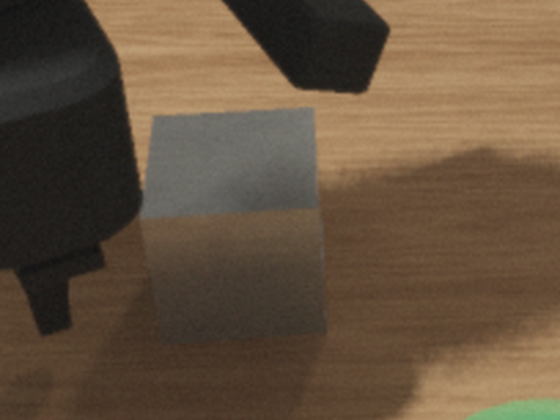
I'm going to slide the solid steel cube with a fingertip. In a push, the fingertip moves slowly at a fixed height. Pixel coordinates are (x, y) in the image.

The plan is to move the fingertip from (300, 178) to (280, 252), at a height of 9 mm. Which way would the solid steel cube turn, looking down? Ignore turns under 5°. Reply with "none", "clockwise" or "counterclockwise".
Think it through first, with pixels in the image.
In the image, it goes mostly down.
The center of mass is at (239, 223). Projected to the push's height, it's at (244, 263).
The push's line passes right of the center of mass.
Pushing down, right of the center of mass, turns it clockwise.
Answer: clockwise
